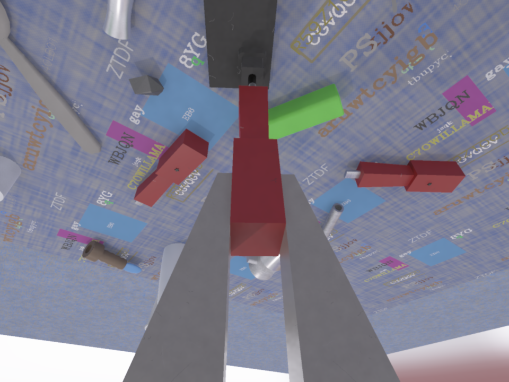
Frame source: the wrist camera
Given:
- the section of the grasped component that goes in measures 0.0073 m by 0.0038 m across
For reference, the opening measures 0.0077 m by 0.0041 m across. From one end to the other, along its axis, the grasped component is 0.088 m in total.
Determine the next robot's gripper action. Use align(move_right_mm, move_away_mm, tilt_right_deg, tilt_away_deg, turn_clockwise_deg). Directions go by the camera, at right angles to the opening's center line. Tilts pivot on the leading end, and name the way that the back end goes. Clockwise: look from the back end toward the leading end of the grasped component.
align(0.0, 0.0, 0, 0, 0)
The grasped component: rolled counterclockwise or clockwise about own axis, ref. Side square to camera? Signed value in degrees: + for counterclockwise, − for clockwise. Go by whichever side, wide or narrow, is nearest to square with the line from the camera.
-4
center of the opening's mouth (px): (252, 81)
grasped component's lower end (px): (252, 89)
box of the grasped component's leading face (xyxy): [248, 82, 256, 95]
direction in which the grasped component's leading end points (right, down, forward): [-0.02, -0.75, 0.66]
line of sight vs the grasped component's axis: 30 degrees
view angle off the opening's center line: 29 degrees
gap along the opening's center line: 8 mm
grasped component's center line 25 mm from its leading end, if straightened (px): (253, 118)
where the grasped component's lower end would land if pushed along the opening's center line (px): (252, 81)
